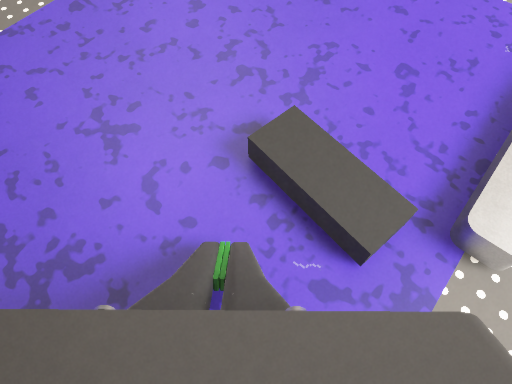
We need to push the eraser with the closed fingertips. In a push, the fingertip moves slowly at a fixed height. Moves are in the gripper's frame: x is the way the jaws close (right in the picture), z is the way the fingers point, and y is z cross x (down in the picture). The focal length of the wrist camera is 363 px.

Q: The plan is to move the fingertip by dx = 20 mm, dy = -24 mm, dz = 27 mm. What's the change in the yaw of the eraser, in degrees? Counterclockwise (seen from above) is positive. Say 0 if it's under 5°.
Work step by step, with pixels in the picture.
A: The push goes from (225, 246) to (285, 154).
In the picture, it goes mostly up.
The center of mass is at (325, 180).
The push's line passes left of the center of mass.
Pushing up, left of the center of mass, turns it clockwise.
Answer: -25

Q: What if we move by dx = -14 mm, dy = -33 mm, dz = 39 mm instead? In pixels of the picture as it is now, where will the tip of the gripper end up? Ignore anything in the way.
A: (196, 123)
